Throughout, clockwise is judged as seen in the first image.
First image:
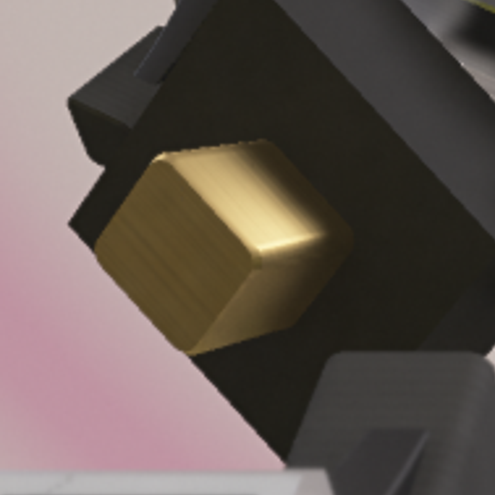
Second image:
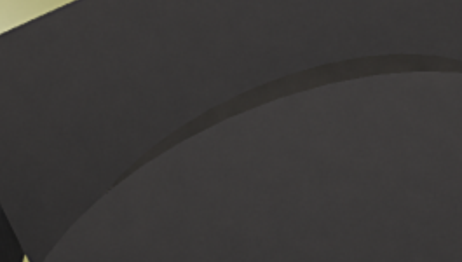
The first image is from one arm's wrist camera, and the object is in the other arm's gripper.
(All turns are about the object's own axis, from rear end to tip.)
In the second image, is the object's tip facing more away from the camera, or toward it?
away
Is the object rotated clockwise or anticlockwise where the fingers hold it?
clockwise
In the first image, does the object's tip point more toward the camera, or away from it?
toward
